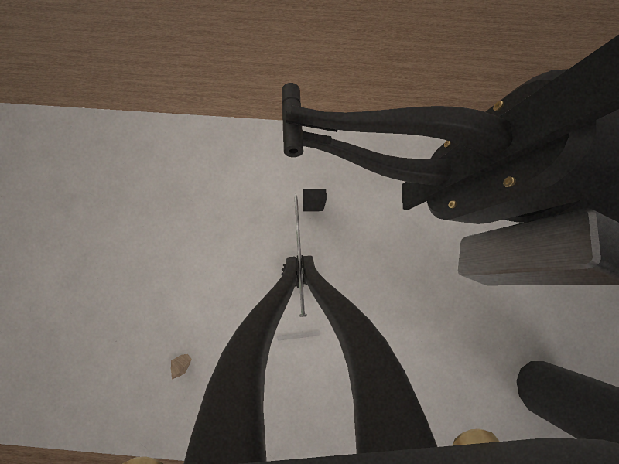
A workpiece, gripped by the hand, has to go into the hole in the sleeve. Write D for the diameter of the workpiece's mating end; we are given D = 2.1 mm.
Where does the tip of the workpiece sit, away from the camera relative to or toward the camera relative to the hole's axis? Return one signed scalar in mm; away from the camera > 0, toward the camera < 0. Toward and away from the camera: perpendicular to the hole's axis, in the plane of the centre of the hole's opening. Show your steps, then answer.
Tip at (295, 193), hole at (293, 151)
Gap along the axis ≈ 8.5 mm
Pushed straight in, it lands at (295, 181)
Its miss has a component of 29.0 px away from the camera
Scale that way ≈ 0.88 px/mm
Offset = 29.0 / 0.88 = 33.0 mm
Answer: 33.0
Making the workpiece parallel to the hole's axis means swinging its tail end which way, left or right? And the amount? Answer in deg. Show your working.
Tip at (295, 193)
50 mm back along its center line: (300, 271)
If it were straight, that would be at (299, 271)
The difference has a component of 1.0 px right
At about 1.67 px/mm, that's 1.0 / 1.67 = 0.6 mm
Its tail end leans asin(0.6 / 50) = 1° that way, so its tip points left
Answer: 1° left
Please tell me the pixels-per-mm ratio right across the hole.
2.0
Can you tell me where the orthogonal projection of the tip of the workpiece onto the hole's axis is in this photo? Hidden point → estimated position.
(294, 167)
